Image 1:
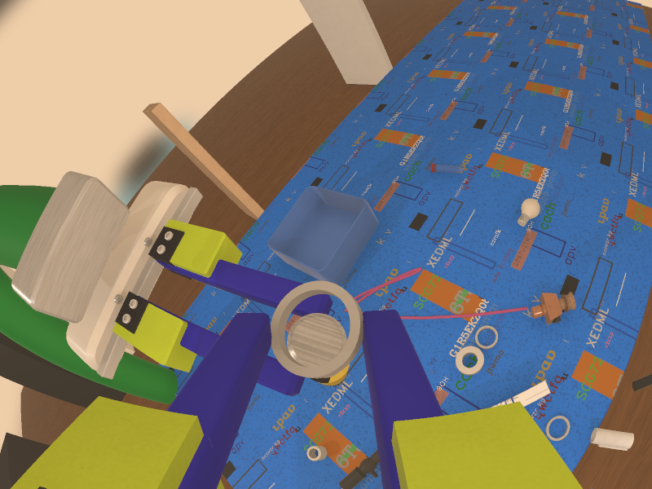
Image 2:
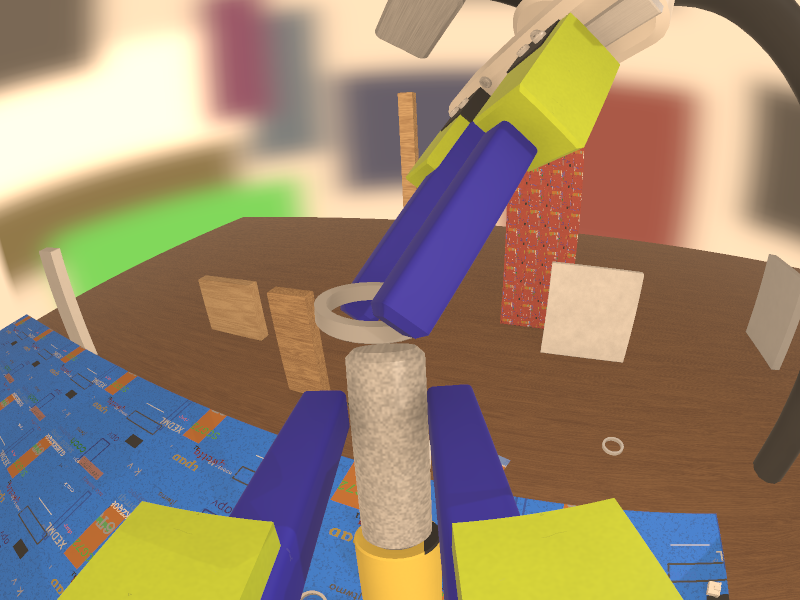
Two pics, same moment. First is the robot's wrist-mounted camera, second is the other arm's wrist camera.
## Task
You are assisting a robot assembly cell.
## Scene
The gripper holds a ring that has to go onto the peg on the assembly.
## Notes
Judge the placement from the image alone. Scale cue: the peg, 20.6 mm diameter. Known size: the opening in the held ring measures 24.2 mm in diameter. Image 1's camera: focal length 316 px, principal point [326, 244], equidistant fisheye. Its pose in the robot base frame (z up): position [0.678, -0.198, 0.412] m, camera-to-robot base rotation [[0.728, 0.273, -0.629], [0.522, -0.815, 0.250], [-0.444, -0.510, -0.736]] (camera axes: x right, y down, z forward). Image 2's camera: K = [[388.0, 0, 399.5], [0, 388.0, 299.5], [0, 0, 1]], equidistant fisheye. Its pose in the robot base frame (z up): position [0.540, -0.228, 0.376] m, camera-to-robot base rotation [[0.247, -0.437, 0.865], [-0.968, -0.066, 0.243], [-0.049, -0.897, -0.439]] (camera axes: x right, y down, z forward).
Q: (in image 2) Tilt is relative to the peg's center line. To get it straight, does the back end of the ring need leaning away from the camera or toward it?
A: Away from the camera
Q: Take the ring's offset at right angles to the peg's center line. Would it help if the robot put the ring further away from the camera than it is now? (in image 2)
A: No
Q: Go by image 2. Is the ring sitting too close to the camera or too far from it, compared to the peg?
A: Too far
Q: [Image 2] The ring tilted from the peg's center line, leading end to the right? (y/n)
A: No
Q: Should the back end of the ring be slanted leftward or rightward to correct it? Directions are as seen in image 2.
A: It should be slanted leftward.
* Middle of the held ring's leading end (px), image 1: [318, 330]
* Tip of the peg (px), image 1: [316, 340]
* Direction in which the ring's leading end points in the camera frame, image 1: [0.40, 0.44, 0.81]
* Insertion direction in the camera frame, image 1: [0.05, 0.45, 0.89]
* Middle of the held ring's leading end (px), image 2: [373, 317]
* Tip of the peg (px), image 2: [384, 347]
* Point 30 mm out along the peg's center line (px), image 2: [378, 231]
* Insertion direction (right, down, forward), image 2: [0.06, 1.00, 0.02]
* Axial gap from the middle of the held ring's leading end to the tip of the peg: 8.0 mm
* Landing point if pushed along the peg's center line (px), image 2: [375, 347]
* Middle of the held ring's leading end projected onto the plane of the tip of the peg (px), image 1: [319, 335]
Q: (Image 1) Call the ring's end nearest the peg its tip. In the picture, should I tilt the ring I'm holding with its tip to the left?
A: Yes
